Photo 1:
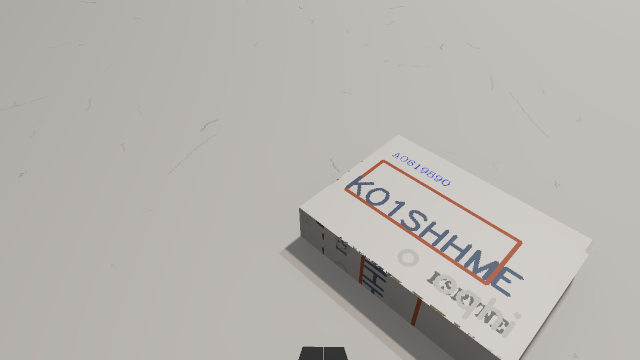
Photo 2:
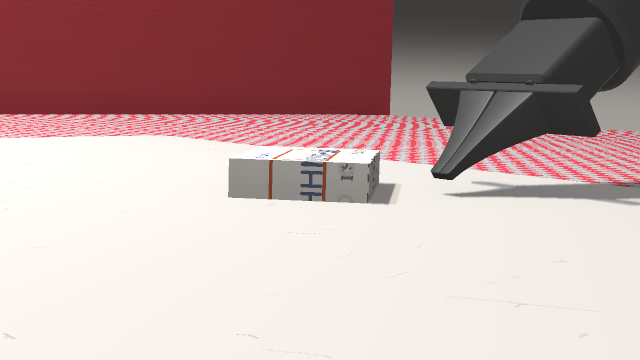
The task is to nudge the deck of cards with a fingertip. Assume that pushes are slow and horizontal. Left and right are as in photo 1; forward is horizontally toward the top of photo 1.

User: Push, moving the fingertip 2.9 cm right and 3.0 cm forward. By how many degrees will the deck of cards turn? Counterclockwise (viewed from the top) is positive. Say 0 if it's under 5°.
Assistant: 0

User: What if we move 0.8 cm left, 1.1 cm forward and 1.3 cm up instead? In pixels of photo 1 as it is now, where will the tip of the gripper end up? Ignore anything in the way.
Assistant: [294, 295]
